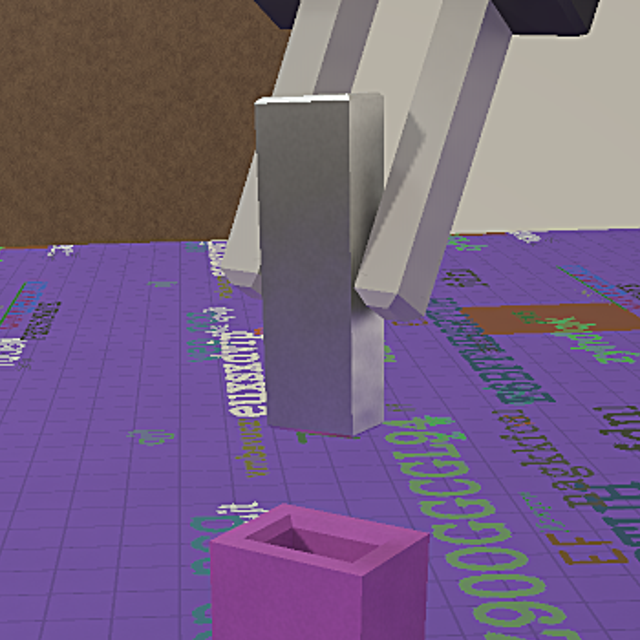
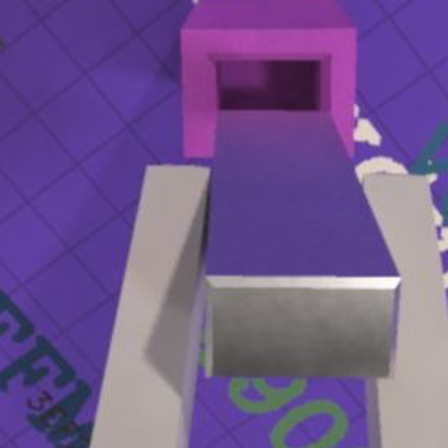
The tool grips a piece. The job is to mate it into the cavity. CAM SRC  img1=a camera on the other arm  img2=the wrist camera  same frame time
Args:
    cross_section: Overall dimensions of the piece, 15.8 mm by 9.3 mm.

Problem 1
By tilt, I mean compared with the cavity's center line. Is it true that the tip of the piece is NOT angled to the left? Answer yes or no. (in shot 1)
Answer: yes
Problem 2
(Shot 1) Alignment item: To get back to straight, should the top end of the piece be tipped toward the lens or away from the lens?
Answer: The top end should be tipped 2° toward the lens.
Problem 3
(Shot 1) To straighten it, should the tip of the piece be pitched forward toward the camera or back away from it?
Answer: The tip should be pitched back away from the camera.
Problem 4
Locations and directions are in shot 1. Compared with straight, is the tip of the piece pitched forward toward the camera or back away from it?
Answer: The tip is pitched forward toward the camera.
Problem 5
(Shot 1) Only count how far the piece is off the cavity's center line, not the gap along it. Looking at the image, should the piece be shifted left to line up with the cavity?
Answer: Yes
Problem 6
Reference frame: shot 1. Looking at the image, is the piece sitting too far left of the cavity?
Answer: No
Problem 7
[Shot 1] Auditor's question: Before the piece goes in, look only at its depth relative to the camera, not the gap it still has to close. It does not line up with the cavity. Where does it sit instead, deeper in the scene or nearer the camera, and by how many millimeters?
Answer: Deeper in the scene, 2.0 mm
